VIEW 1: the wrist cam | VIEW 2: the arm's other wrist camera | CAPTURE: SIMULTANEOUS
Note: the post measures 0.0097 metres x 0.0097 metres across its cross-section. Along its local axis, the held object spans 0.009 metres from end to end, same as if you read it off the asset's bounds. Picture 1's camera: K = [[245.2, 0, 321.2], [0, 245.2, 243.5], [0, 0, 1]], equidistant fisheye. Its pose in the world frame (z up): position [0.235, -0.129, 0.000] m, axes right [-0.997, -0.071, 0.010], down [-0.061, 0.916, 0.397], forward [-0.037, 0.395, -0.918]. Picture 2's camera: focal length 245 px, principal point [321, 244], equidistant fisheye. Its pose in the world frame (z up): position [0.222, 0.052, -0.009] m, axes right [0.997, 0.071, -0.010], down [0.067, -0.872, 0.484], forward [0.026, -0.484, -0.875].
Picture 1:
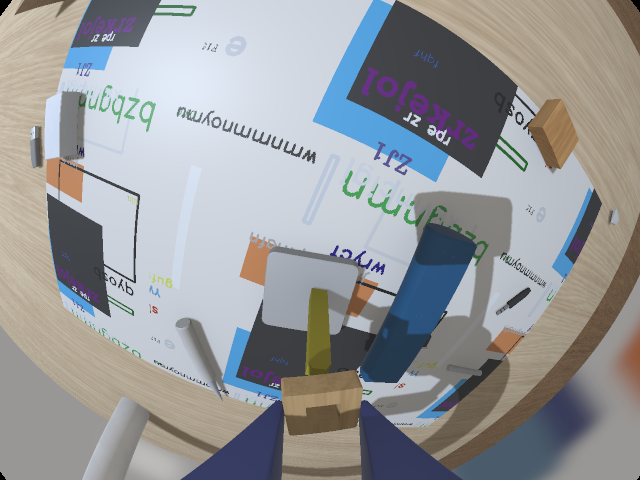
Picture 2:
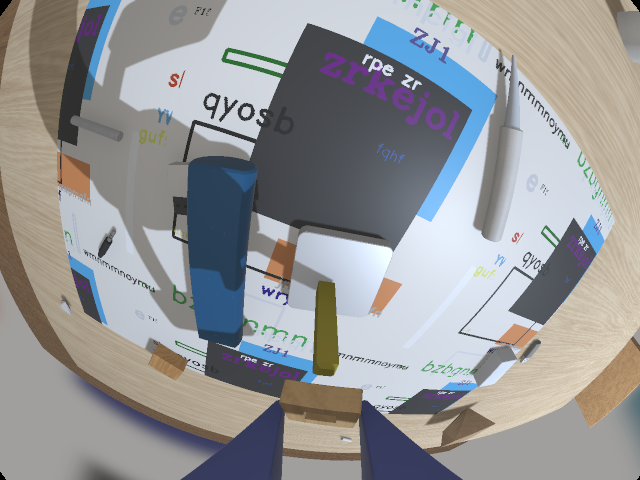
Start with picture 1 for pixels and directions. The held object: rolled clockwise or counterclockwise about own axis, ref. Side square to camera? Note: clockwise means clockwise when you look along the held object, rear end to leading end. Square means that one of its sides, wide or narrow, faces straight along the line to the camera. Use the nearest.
Clockwise
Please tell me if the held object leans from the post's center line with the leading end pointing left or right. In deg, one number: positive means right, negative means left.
-8
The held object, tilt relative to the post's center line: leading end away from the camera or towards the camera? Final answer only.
Away
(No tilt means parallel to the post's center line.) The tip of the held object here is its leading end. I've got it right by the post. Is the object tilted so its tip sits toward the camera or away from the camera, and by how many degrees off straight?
Tip away from the camera, 7°
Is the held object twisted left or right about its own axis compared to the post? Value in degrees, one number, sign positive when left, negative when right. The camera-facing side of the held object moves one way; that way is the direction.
+11
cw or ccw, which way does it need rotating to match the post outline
cw
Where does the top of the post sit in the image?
[317, 372]
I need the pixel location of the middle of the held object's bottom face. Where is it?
[319, 396]
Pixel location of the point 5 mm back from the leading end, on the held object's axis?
[321, 406]
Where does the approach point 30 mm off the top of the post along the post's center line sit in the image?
[317, 435]
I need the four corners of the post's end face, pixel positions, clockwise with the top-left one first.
[312, 367], [326, 369], [323, 377], [309, 375]
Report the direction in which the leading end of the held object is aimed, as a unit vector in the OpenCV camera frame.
[-0.15, -0.27, 0.95]
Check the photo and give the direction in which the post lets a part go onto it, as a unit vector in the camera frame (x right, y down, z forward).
[-0.01, -0.40, 0.92]
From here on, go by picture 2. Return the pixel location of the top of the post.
[325, 372]
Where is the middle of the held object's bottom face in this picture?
[323, 396]
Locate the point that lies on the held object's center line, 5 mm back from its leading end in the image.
[321, 407]
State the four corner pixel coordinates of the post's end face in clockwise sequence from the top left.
[319, 368], [333, 369], [330, 376], [317, 375]
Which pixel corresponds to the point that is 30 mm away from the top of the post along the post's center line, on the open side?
[325, 438]
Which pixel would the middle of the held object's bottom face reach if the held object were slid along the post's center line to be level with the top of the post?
[323, 371]
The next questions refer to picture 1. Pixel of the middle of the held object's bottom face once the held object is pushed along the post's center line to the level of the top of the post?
[319, 373]
